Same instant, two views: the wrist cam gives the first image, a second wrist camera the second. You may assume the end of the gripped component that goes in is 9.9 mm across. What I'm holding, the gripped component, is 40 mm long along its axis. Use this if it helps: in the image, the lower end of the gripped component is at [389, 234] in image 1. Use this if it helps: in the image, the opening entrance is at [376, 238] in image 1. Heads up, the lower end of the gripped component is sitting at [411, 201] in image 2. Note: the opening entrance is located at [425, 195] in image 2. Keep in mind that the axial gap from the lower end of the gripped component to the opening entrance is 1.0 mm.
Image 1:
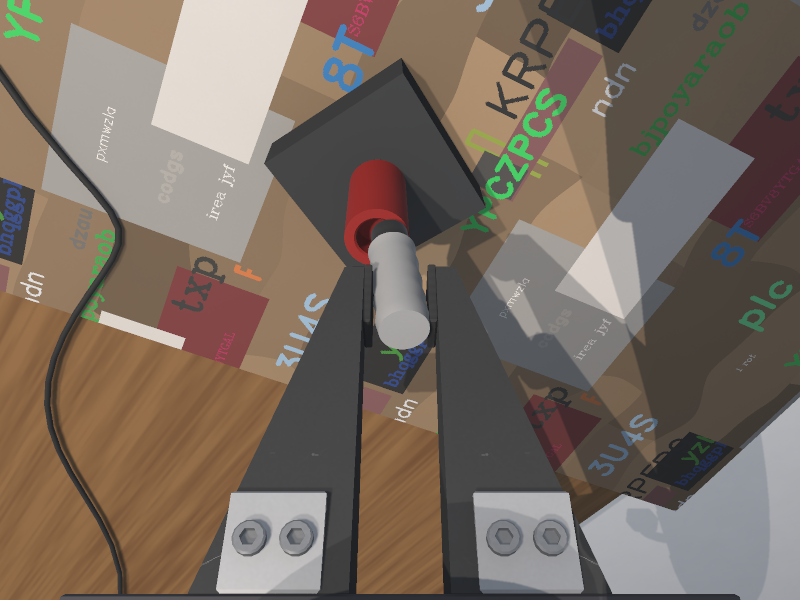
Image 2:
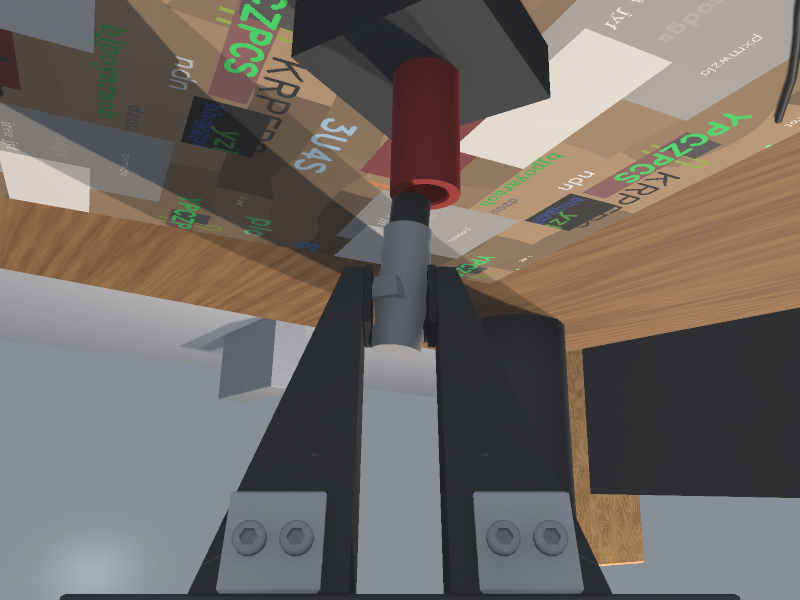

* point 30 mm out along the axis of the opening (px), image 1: [375, 300]
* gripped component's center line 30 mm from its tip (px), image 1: [400, 303]
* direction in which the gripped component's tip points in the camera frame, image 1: [-0.10, -0.61, 0.78]
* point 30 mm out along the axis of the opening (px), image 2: [423, 310]
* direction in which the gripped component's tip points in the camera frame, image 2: [0.10, -0.93, 0.35]
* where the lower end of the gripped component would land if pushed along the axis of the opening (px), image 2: [411, 198]
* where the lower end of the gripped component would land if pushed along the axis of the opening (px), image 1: [389, 232]
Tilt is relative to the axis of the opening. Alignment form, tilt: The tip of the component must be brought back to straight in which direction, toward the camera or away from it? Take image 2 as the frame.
The tip must be brought back 4° toward the camera.
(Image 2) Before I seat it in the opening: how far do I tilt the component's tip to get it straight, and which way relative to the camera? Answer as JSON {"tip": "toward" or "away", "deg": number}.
{"tip": "toward", "deg": 4}
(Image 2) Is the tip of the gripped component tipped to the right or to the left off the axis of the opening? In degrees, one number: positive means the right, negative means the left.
4
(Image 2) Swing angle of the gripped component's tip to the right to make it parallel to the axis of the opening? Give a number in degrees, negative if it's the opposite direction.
-4
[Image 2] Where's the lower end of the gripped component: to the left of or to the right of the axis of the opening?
left
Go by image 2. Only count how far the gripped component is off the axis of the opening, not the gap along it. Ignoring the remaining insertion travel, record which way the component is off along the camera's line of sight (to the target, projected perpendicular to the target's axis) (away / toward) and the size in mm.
Away, 1.7 mm
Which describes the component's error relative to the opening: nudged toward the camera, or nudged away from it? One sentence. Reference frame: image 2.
It's nudged away from the camera.
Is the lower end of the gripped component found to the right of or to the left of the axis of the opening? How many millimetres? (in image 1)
right, 3.4 mm
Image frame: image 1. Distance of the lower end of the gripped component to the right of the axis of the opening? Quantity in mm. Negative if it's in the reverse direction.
3.4
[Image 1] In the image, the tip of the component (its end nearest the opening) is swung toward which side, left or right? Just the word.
left
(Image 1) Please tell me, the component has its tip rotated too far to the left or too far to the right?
Too far to the left.
